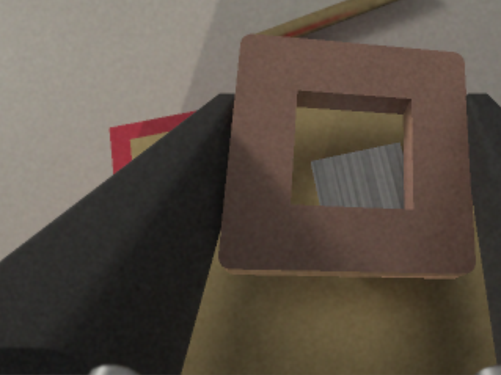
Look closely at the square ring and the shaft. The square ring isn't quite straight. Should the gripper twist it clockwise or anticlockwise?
anticlockwise
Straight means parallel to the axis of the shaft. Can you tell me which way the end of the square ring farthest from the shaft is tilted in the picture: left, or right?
Right
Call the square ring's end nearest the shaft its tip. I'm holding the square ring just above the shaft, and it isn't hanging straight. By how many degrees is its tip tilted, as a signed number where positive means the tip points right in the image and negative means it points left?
-7°
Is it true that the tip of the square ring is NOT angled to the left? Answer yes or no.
no
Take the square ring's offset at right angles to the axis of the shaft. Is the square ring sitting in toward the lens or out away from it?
out
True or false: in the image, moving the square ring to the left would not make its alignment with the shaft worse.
False
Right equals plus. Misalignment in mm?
-3.8 mm
